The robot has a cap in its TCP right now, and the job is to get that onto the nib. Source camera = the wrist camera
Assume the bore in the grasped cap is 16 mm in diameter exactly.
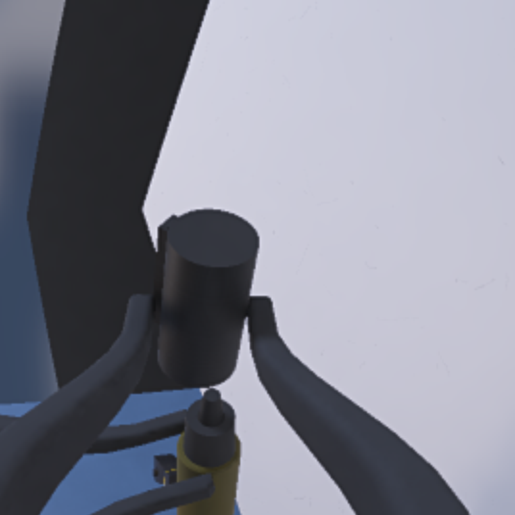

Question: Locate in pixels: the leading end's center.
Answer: [197, 358]
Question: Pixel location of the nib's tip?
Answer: [212, 394]
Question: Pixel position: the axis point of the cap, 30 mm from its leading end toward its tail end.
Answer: [210, 261]
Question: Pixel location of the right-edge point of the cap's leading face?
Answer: [236, 362]
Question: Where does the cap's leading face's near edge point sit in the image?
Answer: [195, 389]
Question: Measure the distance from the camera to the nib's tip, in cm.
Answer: 19.7 cm
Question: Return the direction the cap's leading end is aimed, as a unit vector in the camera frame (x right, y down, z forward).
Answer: [-0.09, 0.74, 0.67]
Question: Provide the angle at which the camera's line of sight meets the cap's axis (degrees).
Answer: 42°
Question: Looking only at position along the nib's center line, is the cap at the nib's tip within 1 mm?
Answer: No
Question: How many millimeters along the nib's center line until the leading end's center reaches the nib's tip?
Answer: 23 mm
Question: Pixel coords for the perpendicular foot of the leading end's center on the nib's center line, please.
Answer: [215, 333]
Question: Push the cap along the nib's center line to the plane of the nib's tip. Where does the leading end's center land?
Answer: [195, 419]
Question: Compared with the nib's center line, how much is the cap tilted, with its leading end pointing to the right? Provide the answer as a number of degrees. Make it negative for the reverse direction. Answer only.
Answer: -4
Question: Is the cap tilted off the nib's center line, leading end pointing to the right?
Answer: No
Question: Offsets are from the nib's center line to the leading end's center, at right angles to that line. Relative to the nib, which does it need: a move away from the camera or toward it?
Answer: away
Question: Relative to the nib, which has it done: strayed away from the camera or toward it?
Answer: toward
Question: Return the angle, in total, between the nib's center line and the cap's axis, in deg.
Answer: 4°
